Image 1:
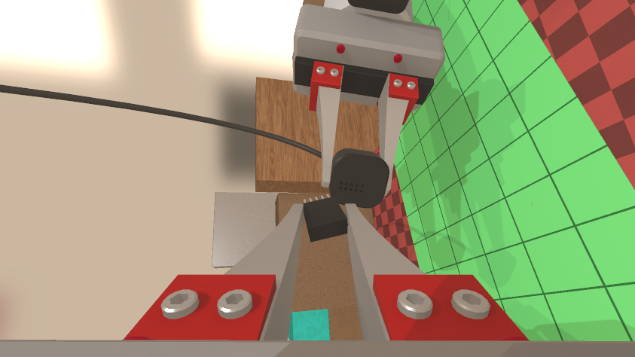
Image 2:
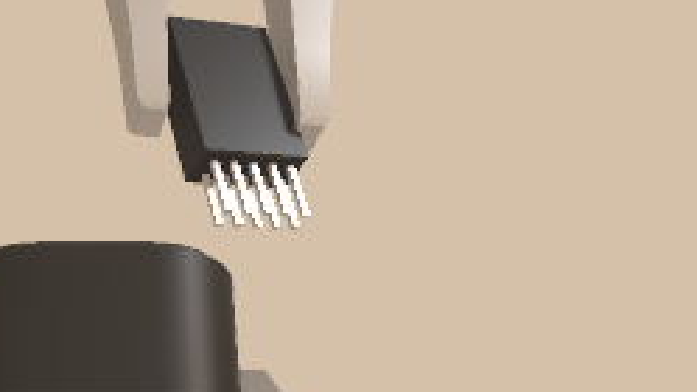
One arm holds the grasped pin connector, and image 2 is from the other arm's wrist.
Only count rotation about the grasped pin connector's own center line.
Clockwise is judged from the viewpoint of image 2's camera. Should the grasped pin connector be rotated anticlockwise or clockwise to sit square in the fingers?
anticlockwise
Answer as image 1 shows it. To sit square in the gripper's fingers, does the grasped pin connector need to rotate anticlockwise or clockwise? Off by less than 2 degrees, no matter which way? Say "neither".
clockwise
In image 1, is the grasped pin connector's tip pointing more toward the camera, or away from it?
away
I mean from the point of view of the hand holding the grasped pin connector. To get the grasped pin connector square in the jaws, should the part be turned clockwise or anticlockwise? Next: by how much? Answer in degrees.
clockwise, 10 degrees
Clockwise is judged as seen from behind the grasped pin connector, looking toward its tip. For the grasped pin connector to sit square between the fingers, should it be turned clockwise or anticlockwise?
clockwise
